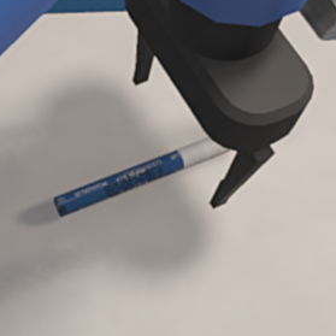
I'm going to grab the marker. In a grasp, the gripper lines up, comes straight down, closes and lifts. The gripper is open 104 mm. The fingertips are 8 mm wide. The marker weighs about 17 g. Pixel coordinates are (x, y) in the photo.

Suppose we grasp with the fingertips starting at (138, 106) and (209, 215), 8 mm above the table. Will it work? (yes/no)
yes
